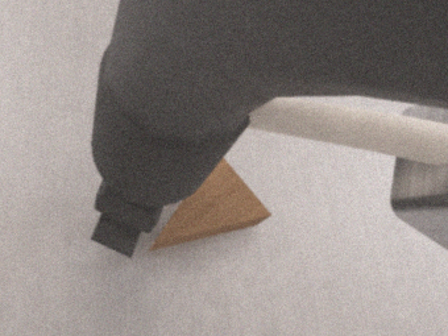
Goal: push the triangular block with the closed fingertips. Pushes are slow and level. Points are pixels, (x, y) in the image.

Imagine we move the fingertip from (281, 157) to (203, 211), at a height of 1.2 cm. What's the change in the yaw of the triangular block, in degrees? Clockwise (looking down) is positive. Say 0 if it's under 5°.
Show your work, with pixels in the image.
In the image, it goes mostly left.
The center of mass is at (209, 206).
The push's line passes through the center of mass.
Pushing left, through the center of mass, slides it with almost no turn.
Answer: 0
